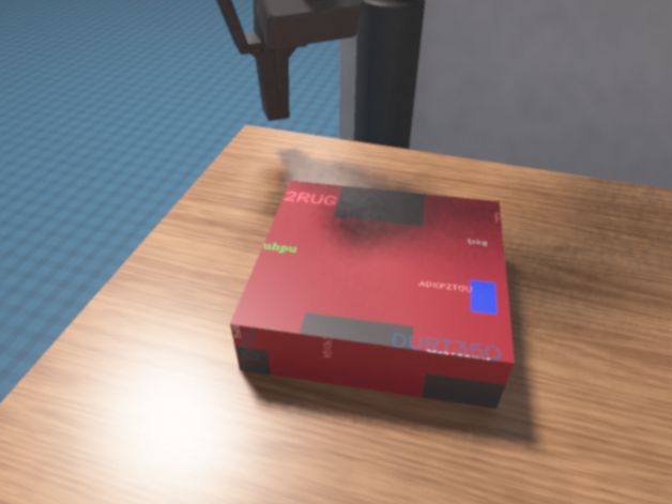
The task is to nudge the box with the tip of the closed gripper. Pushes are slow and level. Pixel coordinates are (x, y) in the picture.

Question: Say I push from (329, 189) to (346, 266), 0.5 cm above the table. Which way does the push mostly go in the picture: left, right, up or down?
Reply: down

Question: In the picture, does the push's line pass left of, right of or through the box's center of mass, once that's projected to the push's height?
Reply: Left of it

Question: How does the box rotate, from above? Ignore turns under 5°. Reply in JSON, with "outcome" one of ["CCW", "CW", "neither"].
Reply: {"outcome": "CCW"}
